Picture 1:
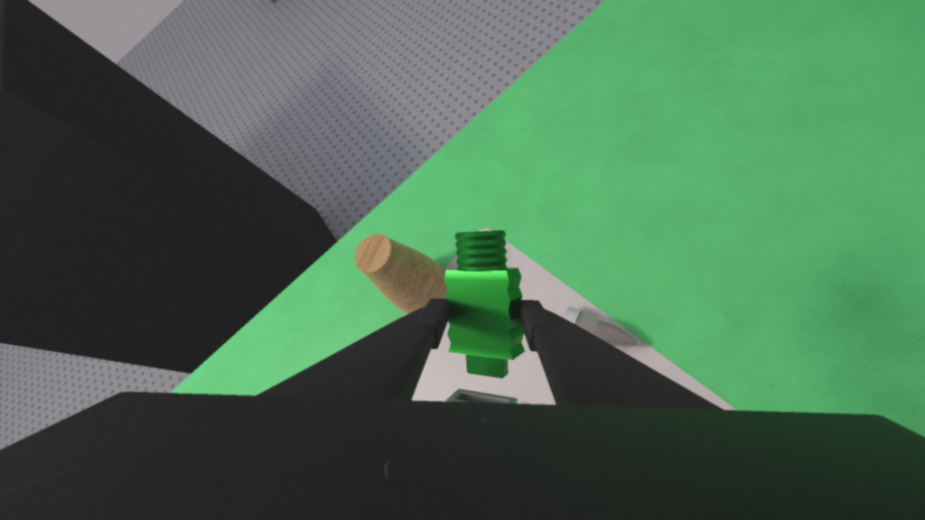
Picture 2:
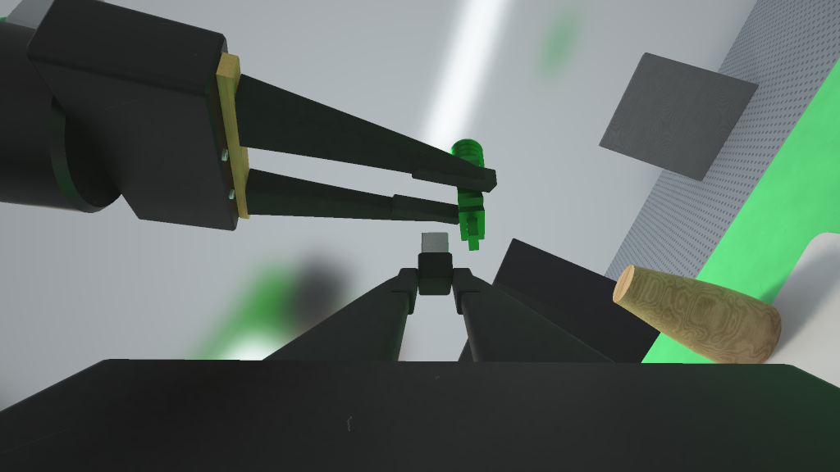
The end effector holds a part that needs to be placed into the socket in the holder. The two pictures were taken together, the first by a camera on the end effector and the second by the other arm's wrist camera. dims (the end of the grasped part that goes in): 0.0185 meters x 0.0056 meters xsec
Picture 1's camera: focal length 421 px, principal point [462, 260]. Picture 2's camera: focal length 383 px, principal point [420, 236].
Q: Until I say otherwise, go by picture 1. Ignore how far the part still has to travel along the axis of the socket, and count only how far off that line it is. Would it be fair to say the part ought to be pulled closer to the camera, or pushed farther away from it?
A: pulled
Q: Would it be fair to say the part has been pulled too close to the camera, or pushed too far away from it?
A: pushed
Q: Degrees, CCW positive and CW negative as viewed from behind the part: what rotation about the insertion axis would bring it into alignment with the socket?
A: 8°
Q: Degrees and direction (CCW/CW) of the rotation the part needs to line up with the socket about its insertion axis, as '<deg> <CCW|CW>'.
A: 8 CCW
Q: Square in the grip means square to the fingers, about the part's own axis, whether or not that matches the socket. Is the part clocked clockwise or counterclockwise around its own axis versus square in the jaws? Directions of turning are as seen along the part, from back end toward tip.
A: clockwise
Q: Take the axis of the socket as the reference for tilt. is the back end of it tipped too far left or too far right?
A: left
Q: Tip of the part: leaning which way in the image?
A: Right
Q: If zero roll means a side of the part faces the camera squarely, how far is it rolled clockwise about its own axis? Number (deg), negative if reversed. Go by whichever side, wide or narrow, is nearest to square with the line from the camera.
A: 28
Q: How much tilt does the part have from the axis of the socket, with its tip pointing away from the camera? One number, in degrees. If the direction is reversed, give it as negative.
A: -1
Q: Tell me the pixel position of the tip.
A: [487, 374]
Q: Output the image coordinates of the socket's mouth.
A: [481, 399]
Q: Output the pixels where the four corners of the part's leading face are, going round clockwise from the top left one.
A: [467, 373], [473, 369], [507, 374], [502, 378]
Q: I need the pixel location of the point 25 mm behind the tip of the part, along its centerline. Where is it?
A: [484, 319]
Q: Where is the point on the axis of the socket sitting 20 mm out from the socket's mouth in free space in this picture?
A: [481, 350]
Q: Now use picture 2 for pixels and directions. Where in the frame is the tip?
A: [473, 243]
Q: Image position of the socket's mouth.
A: [433, 243]
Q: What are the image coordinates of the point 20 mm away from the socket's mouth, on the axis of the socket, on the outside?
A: [433, 209]
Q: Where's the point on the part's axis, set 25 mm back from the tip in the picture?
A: [470, 204]
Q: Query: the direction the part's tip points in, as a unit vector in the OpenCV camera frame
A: [0.01, 0.88, -0.48]
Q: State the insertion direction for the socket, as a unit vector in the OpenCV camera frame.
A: [0.01, 0.90, -0.43]
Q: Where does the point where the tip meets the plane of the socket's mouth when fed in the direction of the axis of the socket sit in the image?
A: [473, 246]
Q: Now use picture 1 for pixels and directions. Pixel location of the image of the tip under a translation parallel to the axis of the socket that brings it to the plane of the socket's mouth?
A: [487, 378]
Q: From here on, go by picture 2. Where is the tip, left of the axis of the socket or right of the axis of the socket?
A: right
